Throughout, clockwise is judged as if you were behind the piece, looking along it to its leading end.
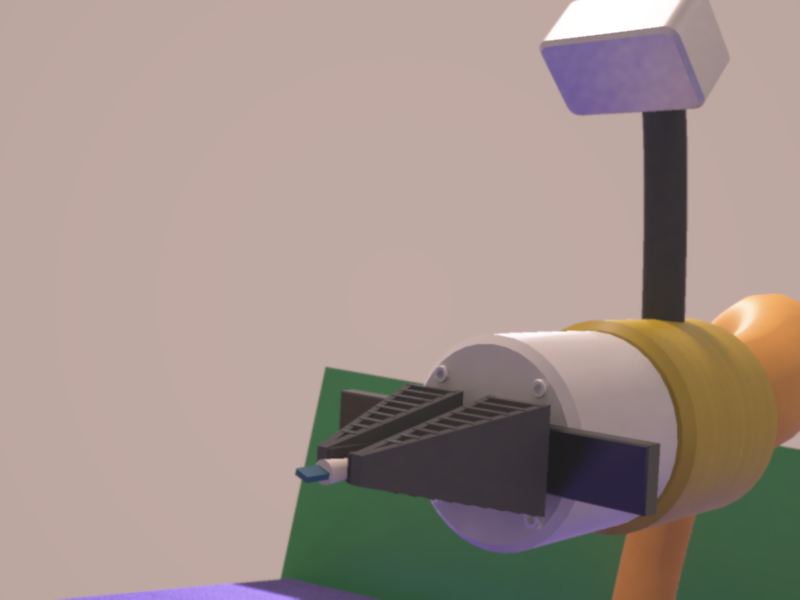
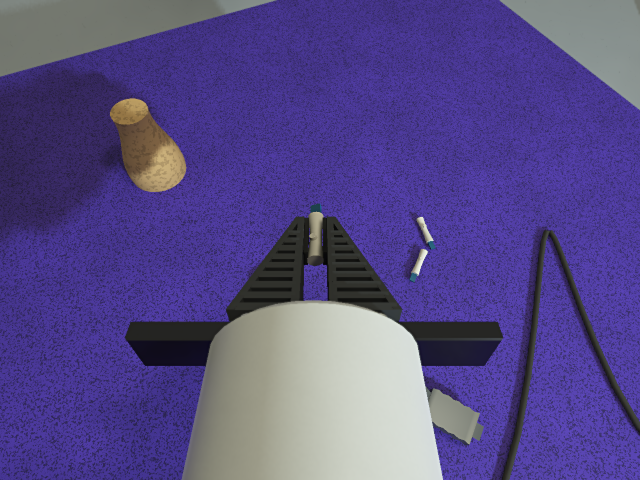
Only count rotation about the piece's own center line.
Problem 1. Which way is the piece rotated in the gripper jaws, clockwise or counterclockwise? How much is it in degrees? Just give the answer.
18° counterclockwise

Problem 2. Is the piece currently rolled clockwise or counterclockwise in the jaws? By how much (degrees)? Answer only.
18° counterclockwise
